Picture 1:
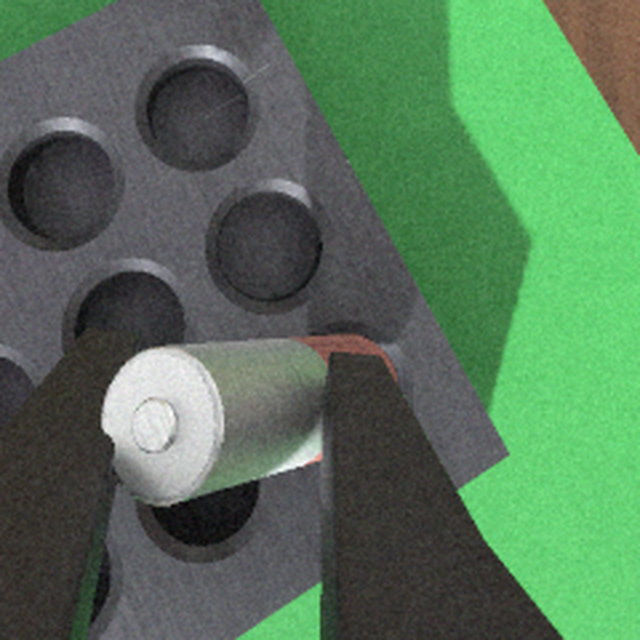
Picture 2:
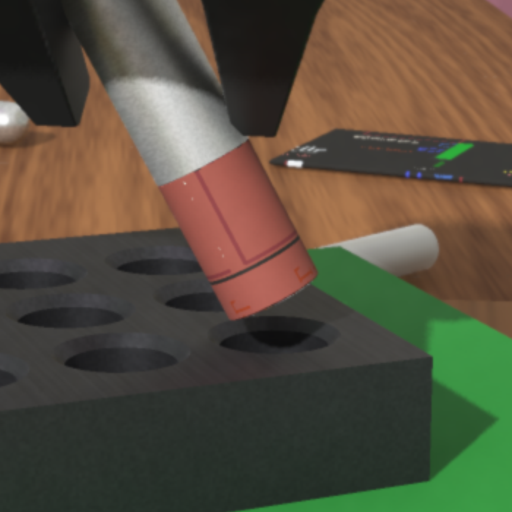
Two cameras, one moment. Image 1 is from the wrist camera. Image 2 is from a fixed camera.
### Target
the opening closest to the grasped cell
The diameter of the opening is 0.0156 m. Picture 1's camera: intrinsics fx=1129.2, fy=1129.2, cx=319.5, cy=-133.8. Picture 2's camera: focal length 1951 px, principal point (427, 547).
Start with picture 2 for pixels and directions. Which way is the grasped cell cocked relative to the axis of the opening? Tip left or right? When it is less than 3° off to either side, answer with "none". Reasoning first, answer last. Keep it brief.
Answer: Tip at (274, 297)
30 mm back along its center line: (172, 104)
If it were straight, that would be at (273, 83)
The difference has a component of 102.1 px left
At about 7.35 px/mm, that's 102.1 / 7.35 = 13.9 mm
Its tail end leans asin(13.9 / 30) = 28° that way, so its tip points right
Answer: Right

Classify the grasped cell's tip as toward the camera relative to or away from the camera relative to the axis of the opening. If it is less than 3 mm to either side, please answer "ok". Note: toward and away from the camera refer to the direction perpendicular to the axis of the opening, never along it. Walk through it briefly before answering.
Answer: Tip at (274, 297), opening at (274, 334)
Gap along the axis ≈ 5.1 mm
Pushed straight in, it lands at (275, 332)
Its miss has a component of 1.9 px away from the camera
Scale that way ≈ 1.99 px/mm
Offset = 1.9 / 1.99 = 1.0 mm
Answer: ok

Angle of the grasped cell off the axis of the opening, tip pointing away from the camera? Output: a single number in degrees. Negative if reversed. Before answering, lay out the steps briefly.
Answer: If it were straight, the grasped cell would be seen about 75° from end-on
It's seen about 82° from end-on
Its tail end leans 82 - 75 = 7° away from the camera, so its tip points toward the camera
Answer: -7

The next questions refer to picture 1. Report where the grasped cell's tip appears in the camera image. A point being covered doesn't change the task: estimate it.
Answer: (350, 390)

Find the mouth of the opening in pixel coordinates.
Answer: (347, 393)

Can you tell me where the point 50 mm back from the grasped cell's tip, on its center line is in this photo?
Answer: (158, 424)

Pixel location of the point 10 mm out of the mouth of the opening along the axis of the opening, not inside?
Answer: (354, 402)

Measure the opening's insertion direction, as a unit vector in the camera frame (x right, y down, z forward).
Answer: [-0.07, 0.32, 0.94]

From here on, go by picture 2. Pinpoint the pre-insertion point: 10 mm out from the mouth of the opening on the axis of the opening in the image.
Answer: (273, 265)

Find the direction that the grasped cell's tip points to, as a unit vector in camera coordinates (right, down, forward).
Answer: [0.45, 0.85, 0.29]

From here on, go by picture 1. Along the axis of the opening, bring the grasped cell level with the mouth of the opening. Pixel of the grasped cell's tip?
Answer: (347, 386)

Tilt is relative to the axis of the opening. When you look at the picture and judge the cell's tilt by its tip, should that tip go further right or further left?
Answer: The tip should go further left.
